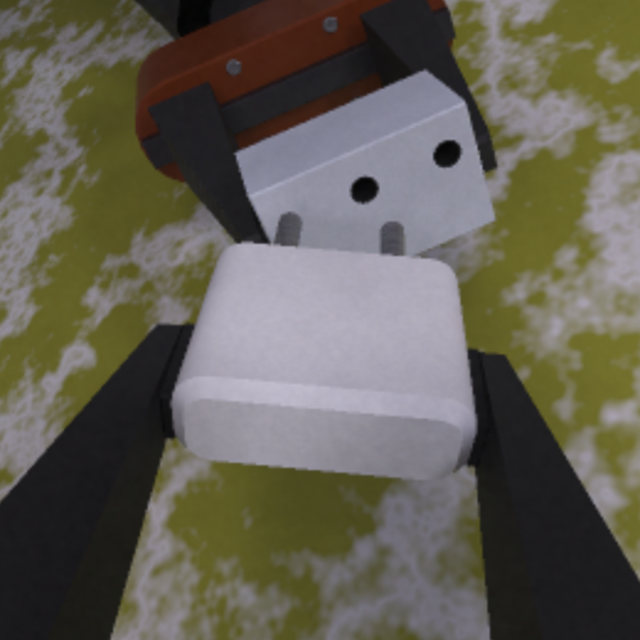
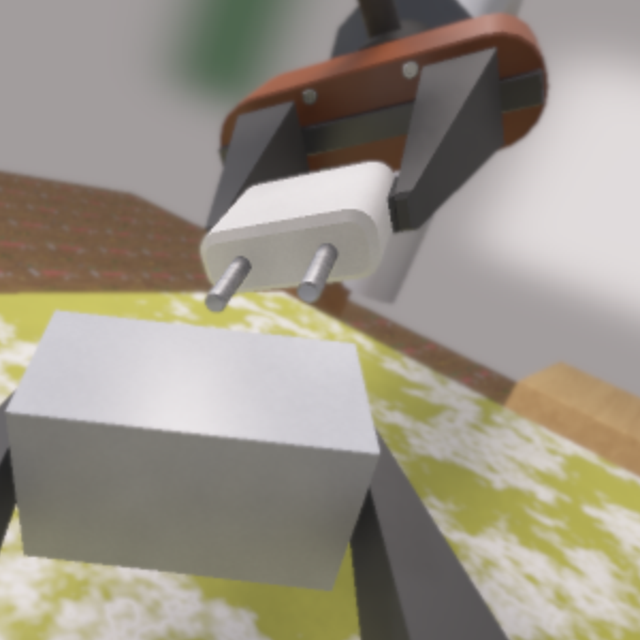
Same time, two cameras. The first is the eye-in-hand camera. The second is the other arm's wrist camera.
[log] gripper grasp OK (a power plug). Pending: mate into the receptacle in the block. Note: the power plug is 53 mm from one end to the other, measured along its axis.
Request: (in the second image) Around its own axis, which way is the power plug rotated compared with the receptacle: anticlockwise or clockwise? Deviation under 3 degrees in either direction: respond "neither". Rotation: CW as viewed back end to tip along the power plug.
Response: Clockwise

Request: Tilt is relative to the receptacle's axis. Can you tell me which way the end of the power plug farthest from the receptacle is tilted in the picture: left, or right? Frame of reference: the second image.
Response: Right

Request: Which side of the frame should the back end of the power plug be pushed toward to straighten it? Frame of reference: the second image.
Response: Left

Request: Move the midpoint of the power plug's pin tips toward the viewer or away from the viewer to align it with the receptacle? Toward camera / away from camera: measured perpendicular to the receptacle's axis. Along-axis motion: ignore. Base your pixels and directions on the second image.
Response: Away
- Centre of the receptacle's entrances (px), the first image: (405, 172)
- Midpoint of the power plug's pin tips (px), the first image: (341, 225)
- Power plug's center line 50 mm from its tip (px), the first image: (322, 423)
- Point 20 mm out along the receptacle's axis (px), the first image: (438, 212)
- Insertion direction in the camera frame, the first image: [-0.21, -0.51, 0.83]
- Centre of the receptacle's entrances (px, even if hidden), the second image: (152, 365)
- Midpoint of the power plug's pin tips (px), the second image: (259, 299)
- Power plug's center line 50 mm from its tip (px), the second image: (315, 205)
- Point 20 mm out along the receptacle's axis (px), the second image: (166, 304)
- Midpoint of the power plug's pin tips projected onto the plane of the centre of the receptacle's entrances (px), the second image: (259, 354)
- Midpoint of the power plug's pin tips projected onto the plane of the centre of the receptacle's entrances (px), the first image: (321, 187)

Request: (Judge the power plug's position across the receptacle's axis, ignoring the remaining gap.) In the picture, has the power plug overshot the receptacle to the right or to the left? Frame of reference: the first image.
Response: It has overshot to the left.

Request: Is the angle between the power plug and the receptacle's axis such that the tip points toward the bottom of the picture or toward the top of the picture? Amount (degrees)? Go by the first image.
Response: Up, 5 degrees
